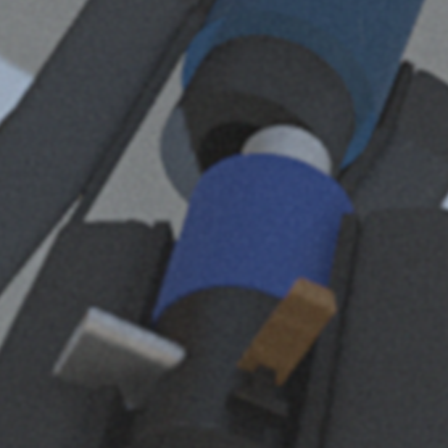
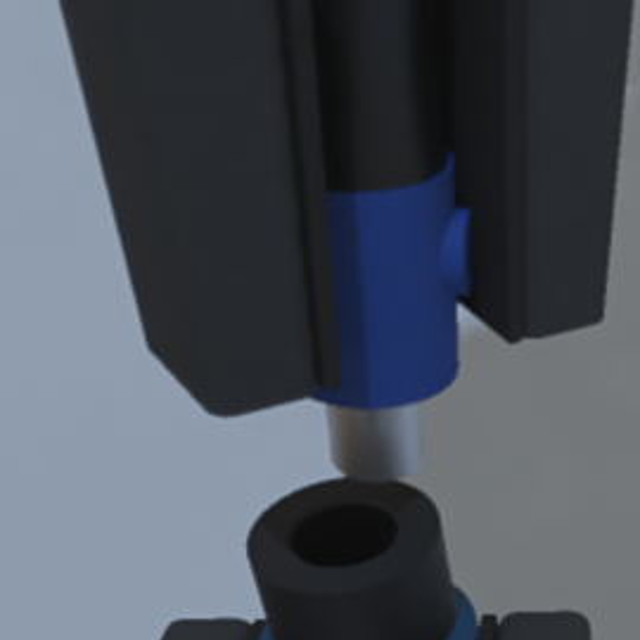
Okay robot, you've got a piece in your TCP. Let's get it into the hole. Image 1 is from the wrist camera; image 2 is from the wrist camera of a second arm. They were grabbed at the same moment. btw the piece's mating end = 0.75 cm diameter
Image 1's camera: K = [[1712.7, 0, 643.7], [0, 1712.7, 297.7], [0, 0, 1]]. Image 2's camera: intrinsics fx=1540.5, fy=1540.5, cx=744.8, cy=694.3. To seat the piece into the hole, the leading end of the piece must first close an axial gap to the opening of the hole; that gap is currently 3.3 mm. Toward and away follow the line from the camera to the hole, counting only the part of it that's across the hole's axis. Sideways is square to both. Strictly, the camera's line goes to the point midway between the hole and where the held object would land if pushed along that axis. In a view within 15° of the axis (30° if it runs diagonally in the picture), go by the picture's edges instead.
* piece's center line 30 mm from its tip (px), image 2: (351, 85)
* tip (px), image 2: (377, 458)
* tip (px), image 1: (287, 161)
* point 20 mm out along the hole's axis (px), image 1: (175, 307)

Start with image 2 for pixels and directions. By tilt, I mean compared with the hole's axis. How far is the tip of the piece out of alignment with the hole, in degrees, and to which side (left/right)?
7 degrees, left

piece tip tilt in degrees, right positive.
-7

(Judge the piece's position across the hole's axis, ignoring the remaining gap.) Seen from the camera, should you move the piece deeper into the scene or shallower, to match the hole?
Shallower

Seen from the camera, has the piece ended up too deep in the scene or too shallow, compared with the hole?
Too deep
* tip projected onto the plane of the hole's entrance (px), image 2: (384, 491)
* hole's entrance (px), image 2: (344, 532)
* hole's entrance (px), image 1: (245, 164)
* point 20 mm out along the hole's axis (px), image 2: (290, 310)

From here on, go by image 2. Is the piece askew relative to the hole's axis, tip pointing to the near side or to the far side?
near side
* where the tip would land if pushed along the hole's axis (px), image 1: (297, 139)
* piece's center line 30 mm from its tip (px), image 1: (229, 399)
